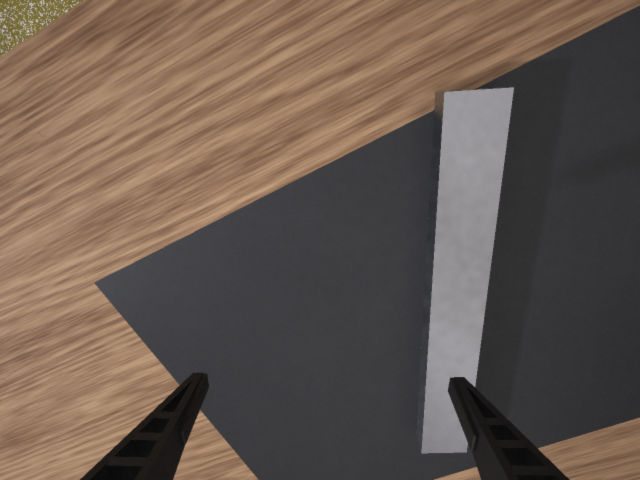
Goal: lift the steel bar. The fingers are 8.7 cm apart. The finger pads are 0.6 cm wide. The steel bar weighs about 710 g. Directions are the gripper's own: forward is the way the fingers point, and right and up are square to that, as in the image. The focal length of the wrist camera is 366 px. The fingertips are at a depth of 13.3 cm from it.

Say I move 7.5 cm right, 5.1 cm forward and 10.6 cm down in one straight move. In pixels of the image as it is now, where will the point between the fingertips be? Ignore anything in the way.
[453, 458]

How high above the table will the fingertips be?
2.8 cm

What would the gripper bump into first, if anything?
Nothing

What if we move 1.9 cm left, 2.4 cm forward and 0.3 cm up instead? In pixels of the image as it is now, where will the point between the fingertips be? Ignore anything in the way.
[283, 333]

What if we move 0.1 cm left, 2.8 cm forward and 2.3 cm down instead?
[324, 376]
